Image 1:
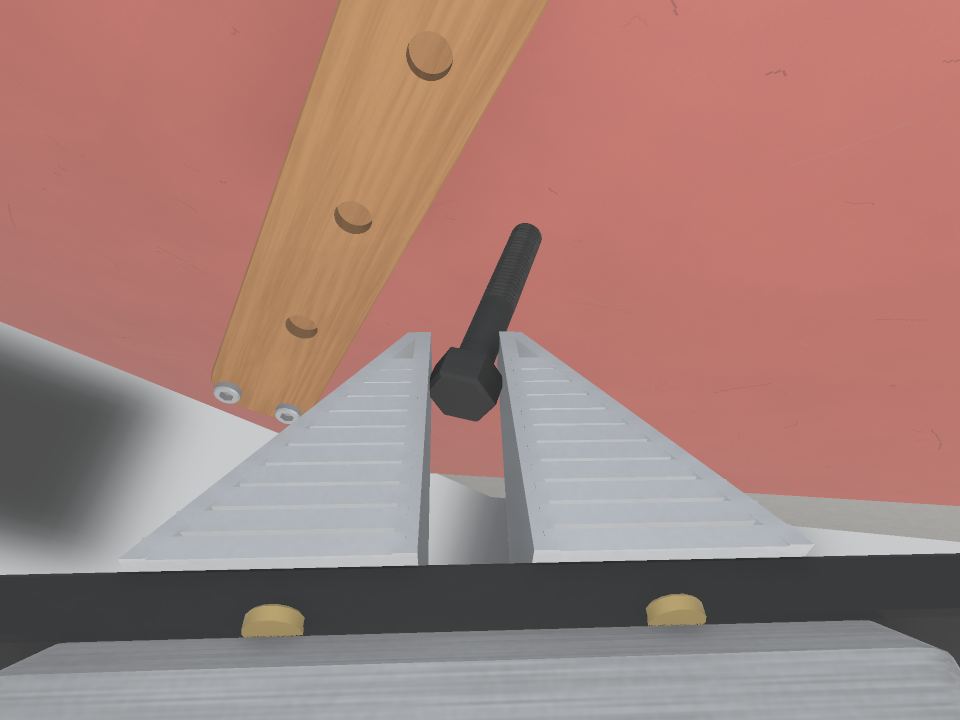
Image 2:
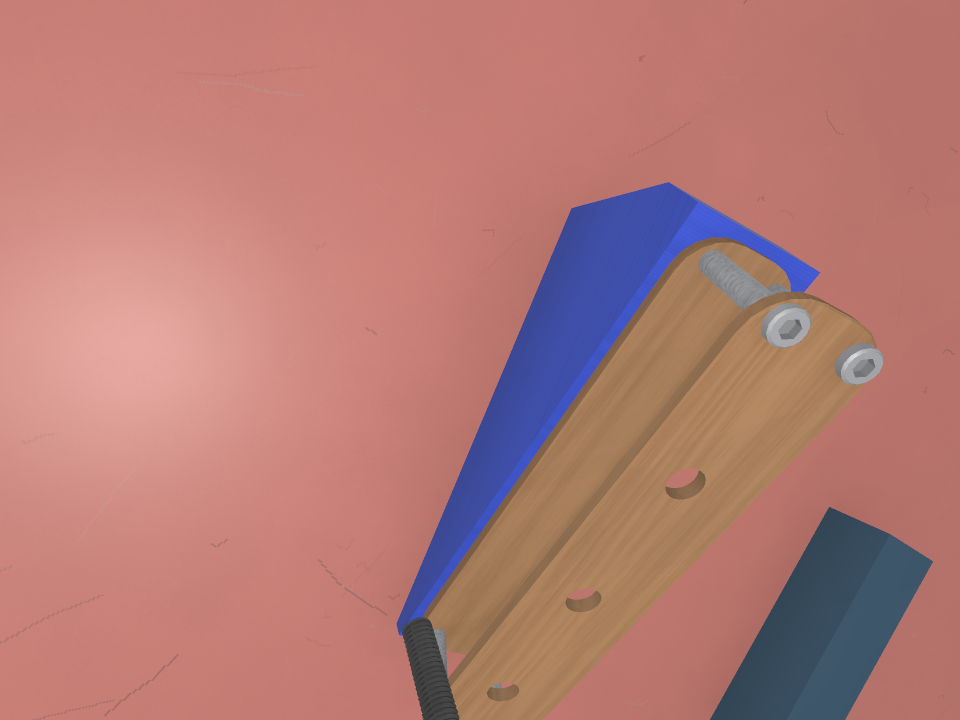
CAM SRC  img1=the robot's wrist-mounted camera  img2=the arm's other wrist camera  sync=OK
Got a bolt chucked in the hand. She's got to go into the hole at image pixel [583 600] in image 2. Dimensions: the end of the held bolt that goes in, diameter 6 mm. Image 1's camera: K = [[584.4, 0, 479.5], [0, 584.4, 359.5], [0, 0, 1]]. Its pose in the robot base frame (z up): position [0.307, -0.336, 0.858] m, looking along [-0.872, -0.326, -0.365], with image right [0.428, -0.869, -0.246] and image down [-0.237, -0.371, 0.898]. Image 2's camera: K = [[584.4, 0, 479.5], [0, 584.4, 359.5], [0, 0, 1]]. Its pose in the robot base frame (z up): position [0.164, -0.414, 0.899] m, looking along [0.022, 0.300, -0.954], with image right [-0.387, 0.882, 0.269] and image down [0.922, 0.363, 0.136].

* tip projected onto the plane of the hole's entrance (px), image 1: (526, 226)
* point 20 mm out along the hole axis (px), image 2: (610, 698)
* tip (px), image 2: (416, 627)
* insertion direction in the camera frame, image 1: [0.05, -0.72, 0.69]
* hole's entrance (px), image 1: (353, 218)
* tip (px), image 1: (526, 235)
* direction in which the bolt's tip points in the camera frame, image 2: [-0.32, -0.48, 0.82]
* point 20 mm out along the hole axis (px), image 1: (330, 282)
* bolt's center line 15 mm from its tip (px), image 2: (436, 700)
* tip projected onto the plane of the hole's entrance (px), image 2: (416, 613)
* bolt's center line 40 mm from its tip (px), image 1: (463, 386)
